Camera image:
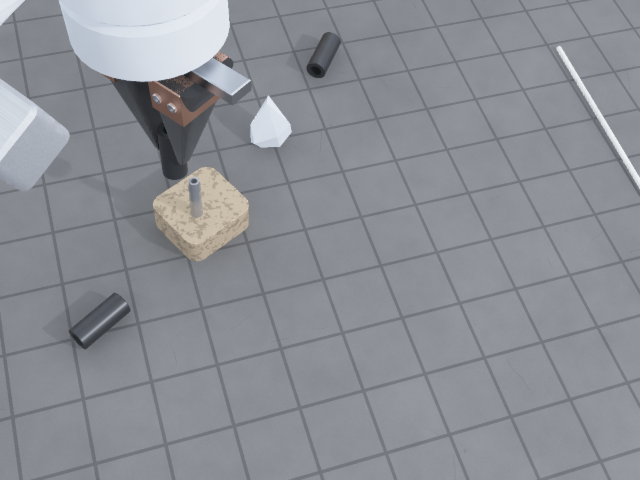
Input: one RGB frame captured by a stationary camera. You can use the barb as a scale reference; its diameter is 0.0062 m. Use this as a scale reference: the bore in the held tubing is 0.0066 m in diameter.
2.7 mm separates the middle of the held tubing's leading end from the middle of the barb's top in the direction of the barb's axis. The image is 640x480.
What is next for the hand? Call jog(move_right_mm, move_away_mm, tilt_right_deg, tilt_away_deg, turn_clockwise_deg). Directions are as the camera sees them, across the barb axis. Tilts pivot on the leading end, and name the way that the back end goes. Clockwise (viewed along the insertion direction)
jog(8.1, -4.6, 0, -6, 0)
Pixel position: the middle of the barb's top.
[193, 180]
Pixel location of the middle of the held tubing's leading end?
[175, 171]
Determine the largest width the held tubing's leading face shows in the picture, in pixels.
26 px
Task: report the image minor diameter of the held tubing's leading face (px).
18 px
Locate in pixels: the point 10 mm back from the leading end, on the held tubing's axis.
[173, 156]
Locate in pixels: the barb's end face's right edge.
[199, 180]
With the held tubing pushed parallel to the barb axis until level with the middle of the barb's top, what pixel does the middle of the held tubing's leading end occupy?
[175, 174]
